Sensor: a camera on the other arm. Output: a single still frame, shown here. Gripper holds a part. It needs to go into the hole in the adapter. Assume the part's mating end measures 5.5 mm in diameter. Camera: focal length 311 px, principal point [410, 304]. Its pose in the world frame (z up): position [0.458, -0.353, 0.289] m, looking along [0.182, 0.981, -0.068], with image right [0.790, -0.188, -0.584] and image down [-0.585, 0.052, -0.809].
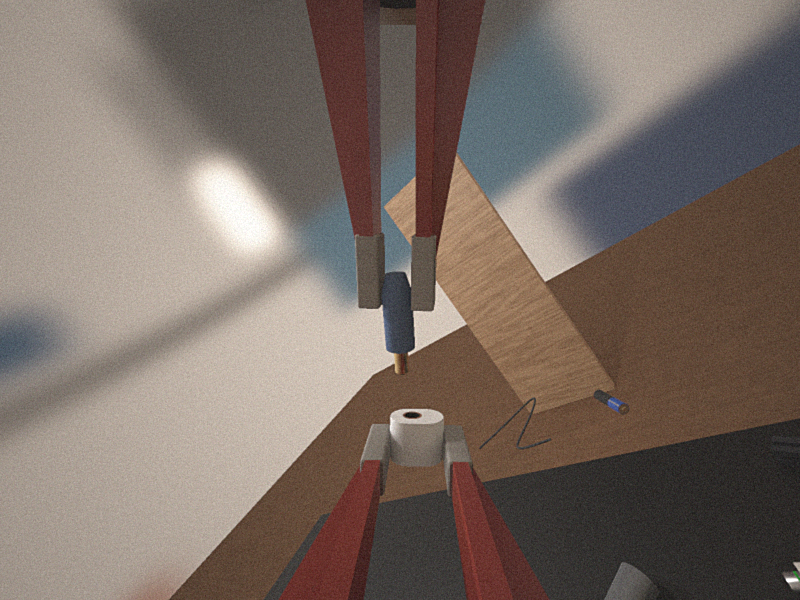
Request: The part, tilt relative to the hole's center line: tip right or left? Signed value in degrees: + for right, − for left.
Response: 4

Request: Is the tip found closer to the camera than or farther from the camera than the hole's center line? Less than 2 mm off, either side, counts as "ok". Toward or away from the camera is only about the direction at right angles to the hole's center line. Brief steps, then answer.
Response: Tip at [402, 372], hole at [412, 415]
Gap along the axis ≈ 16.7 mm
Pushed straight in, it lands at [402, 414]
Its miss has a component of 1.0 px farther from the camera
Scale that way ≈ 0.97 px/mm
Offset = 1.0 / 0.97 = 1.0 mm
Answer: ok

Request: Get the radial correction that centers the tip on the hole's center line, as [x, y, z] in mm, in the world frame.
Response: [3.0, -1.8, -2.3]

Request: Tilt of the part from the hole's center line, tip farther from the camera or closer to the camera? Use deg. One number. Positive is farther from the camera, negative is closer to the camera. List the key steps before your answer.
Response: If it were straight, the part would be seen about 76° from end-on
It's seen about 60° from end-on
Its back end leans 76 - 60 = 16° closer to the camera, so its tip points farther from the camera
Answer: 16

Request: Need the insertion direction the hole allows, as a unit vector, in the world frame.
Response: [-0.59, 0.08, -0.81]
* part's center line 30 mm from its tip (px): [397, 299]
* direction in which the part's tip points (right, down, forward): [0.05, 0.95, 0.31]
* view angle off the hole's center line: 69°
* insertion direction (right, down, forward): [-0.01, 1.00, 0.03]
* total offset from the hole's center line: 4.2 mm
